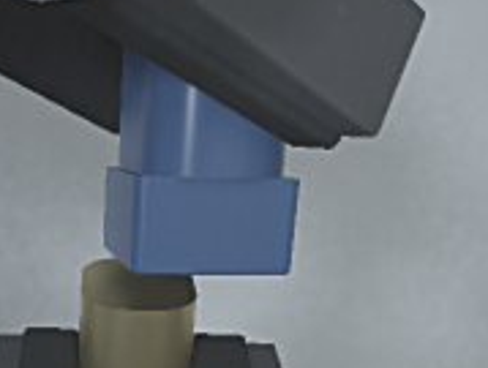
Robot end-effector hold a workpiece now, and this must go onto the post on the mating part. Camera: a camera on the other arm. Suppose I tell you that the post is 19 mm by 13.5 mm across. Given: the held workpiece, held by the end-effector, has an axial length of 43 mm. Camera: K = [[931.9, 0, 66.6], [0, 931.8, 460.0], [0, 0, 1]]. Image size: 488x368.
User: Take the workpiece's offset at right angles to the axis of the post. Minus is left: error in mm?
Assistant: 5.8 mm
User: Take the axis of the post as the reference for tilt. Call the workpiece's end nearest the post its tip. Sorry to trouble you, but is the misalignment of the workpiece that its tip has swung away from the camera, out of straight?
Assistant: No
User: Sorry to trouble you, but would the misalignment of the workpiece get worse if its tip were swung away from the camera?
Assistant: No
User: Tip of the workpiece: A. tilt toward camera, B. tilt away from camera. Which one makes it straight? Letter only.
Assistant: B
